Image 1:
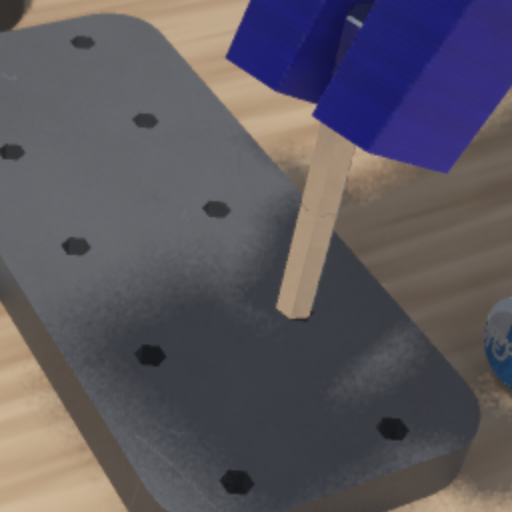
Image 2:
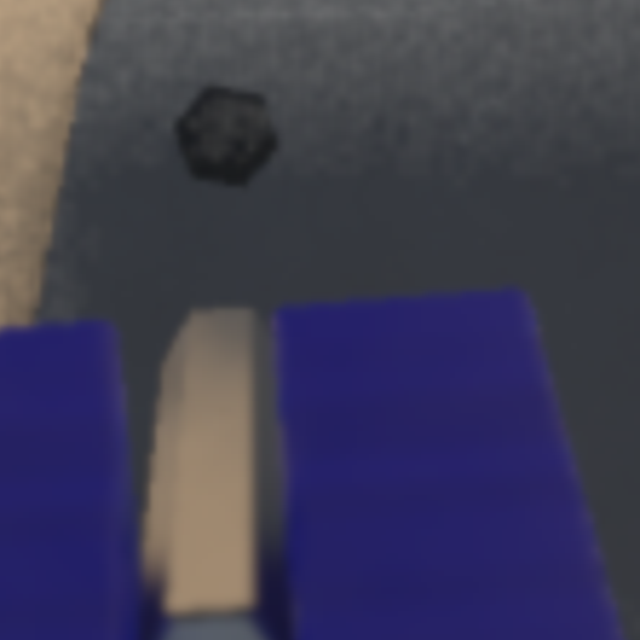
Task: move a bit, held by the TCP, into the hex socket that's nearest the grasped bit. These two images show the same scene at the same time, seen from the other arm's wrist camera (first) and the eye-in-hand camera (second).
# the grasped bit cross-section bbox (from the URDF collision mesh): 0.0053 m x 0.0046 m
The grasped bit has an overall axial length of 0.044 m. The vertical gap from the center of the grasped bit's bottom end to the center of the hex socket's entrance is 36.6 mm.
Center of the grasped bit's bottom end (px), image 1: [294, 307]
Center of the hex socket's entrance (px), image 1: [237, 482]
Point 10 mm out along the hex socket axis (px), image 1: [246, 441]
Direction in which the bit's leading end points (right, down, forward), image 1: [-0.07, 0.60, 0.80]
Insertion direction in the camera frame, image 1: [-0.06, 0.62, 0.78]
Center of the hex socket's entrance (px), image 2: [226, 136]
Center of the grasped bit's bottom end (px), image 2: [224, 359]
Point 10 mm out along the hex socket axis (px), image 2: [228, 173]
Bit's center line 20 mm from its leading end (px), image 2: [220, 480]
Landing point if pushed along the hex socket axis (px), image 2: [214, 191]
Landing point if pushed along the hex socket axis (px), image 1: [253, 476]
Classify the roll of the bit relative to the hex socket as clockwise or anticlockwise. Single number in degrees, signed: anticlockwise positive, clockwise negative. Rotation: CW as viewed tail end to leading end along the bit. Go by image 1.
+15
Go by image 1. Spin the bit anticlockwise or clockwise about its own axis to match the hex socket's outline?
Clockwise
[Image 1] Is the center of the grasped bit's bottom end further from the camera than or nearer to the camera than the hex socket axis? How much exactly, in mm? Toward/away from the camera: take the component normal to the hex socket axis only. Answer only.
1.9 mm further
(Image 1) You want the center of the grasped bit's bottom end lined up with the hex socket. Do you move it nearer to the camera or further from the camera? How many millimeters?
1.9 mm nearer
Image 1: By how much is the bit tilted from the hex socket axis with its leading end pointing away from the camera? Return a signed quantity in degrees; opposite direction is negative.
+1
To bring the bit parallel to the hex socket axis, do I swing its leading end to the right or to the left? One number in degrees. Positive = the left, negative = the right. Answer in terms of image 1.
0
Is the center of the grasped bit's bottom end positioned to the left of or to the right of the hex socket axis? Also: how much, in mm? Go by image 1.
2.3 mm right
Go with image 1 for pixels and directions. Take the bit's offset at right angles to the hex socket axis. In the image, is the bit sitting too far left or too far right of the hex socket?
Right
